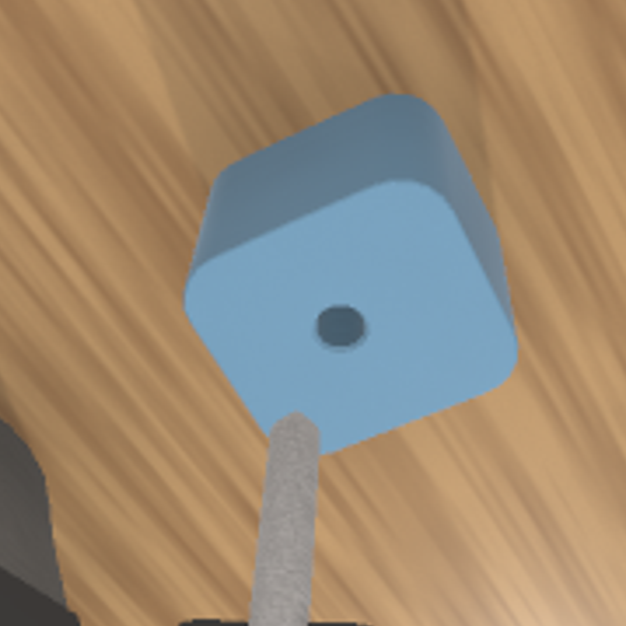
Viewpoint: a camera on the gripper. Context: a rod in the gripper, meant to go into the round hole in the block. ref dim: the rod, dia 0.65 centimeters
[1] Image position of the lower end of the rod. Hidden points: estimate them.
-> (296, 418)

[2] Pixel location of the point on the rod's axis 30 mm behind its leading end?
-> (282, 576)

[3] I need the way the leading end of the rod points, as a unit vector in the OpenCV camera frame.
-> [0.01, -0.66, 0.75]

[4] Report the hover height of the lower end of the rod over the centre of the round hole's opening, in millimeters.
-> 29.1 mm

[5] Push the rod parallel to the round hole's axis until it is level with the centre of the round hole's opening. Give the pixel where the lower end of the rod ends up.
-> (307, 305)

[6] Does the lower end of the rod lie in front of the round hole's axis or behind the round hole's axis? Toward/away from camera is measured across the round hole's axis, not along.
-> in front
